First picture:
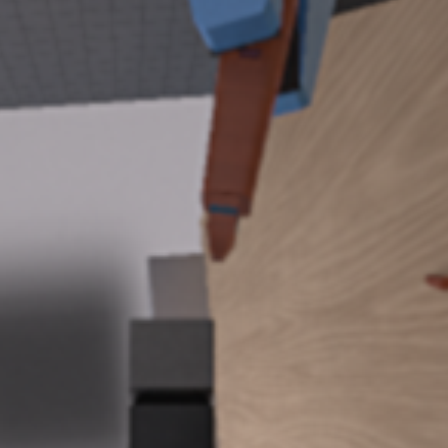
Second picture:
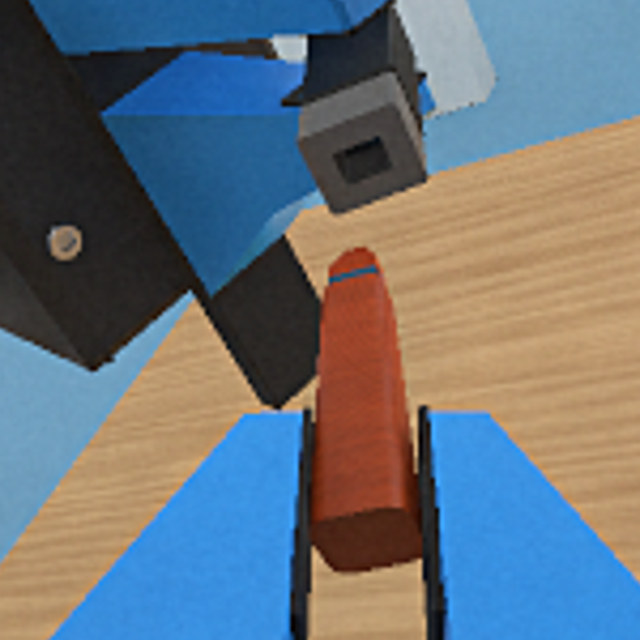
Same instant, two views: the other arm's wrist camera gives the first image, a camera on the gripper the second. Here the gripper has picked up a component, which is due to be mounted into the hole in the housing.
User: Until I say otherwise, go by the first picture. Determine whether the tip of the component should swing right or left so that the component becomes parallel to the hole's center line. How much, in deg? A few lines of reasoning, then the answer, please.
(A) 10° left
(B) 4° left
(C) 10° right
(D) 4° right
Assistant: Tip at (216, 258)
20 mm back along its center line: (252, 57)
If it were straight, that would be at (214, 61)
The difference has a component of 37.0 px right
At about 10.58 px/mm, that's 37.0 / 10.58 = 3.5 mm
Its tail end leans asin(3.5 / 20) = 10° that way, so its tip points left
Final answer: C

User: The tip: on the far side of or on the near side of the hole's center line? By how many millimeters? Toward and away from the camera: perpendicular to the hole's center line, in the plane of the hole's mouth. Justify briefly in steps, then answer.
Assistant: The first picture: tip at (216, 258), hole at (171, 335)
The second picture: tip at (356, 253), hole at (363, 161)
Let g be the gap along the axis, d the offset away from the first picture's camera, and s the offset to the right in the first picture
s ≈ 4.2 mm
In the first picture it looks 6.9 mm out along the axis: 0.94 g - 0.35 d + 0.01 s = 6.9
In the second picture it looks -0.5 mm across the axis (right is positive): 0.93 d + 0.36 s = -0.5
Solving: g = 6.5 mm, d = -2.2 mm
Final answer: 2.2 mm to the near side

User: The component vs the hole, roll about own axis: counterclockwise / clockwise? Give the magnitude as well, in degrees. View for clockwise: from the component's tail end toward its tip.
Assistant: 5° clockwise

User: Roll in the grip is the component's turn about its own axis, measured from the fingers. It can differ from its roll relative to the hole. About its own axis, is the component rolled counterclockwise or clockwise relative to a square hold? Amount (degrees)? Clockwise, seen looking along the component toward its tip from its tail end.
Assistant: 18° counterclockwise

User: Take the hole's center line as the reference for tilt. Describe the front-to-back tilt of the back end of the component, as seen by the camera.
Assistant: Leaning toward the camera

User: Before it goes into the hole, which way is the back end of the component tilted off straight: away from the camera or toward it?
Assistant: The back end is tilted 2° toward the camera.
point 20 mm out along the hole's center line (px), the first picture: (171, 138)
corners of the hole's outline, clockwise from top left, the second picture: (331, 154), (379, 135), (394, 168), (346, 186)
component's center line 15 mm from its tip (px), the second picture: (362, 397)
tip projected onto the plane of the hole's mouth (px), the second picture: (357, 212)
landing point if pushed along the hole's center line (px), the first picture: (217, 326)

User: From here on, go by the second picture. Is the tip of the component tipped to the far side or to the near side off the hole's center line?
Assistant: near side
